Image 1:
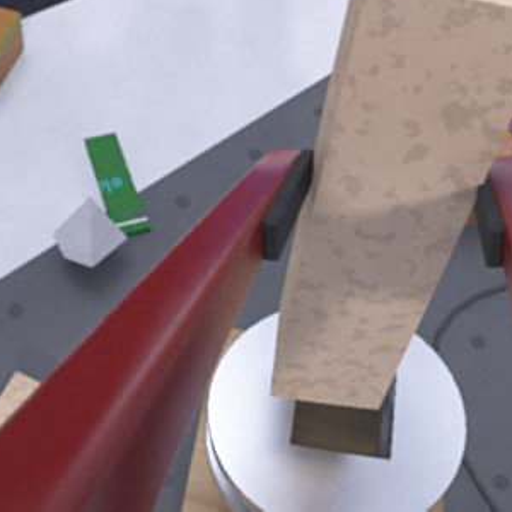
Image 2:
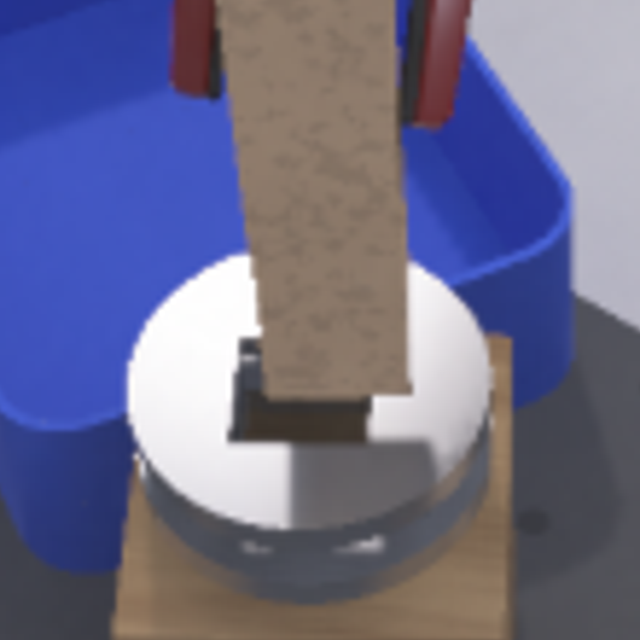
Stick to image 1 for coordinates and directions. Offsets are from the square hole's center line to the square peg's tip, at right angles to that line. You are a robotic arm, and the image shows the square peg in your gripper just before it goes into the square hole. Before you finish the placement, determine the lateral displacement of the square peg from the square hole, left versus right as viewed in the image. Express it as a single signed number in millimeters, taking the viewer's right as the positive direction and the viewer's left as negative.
-9 mm
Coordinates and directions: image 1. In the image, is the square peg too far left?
Yes
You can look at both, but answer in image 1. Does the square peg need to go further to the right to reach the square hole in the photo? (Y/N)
Y
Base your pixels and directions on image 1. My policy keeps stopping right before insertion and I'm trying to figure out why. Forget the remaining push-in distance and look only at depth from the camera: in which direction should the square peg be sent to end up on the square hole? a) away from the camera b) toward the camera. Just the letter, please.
b
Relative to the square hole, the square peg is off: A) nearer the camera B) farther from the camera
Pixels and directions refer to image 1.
B
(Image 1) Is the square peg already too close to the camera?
No
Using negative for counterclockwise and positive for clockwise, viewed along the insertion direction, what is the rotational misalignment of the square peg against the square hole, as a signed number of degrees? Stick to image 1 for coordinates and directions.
-2.8°
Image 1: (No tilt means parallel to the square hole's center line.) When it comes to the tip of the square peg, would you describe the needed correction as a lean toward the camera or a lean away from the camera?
Away
